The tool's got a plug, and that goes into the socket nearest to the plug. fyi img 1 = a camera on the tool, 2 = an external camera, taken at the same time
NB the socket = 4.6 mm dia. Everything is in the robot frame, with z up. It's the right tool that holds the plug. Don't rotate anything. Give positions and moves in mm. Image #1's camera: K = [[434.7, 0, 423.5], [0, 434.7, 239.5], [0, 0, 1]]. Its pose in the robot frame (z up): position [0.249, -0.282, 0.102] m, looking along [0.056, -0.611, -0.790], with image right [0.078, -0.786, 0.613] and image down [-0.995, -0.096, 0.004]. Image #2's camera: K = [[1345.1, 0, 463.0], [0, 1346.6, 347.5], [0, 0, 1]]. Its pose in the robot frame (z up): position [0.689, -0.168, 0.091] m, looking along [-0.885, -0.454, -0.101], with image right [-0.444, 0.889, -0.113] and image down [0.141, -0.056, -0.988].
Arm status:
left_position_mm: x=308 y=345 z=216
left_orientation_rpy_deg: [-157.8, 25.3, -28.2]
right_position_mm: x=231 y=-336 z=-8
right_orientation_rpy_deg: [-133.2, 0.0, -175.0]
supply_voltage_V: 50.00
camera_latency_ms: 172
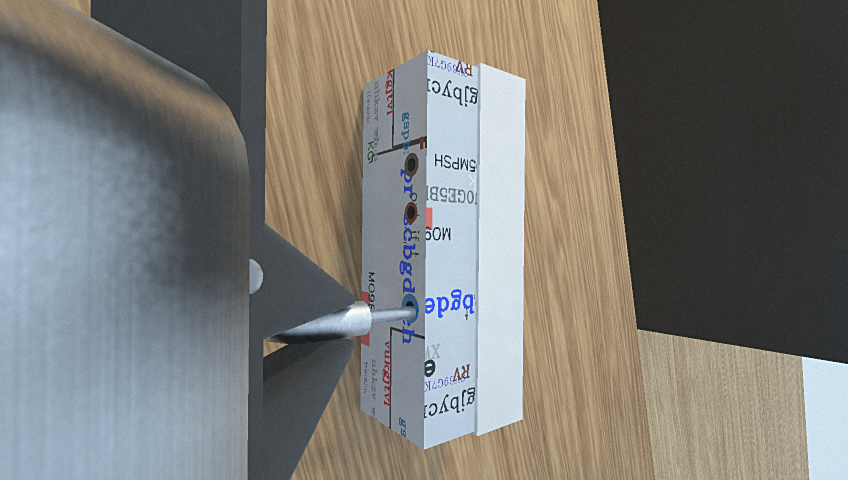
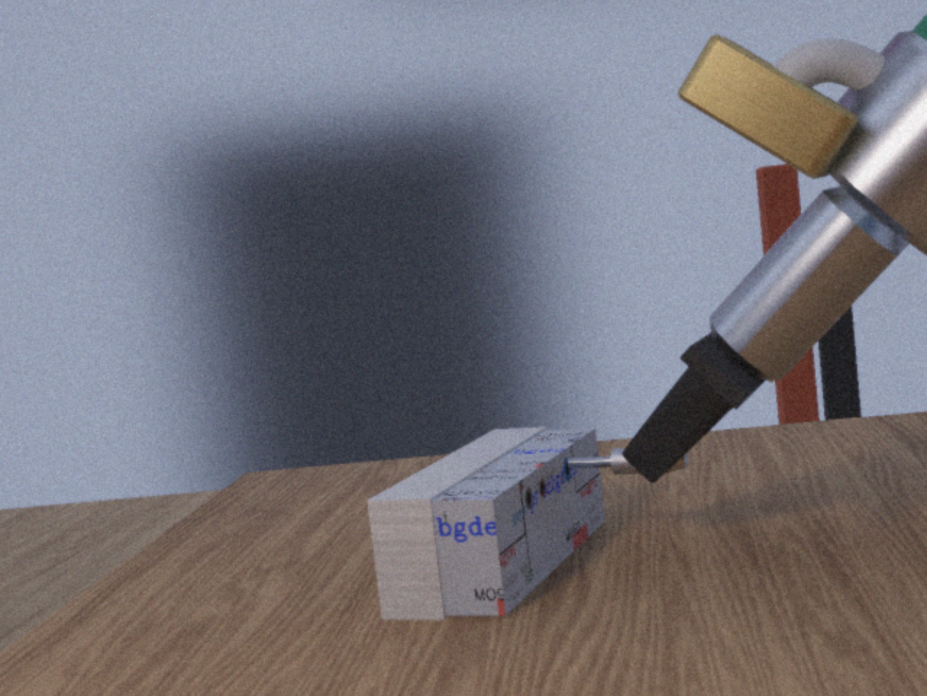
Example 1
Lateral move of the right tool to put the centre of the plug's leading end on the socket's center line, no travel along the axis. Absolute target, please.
x=232 y=-336 z=-10
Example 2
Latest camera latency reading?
172 ms
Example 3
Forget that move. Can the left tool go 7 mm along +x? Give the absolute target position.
x=315 y=345 z=216
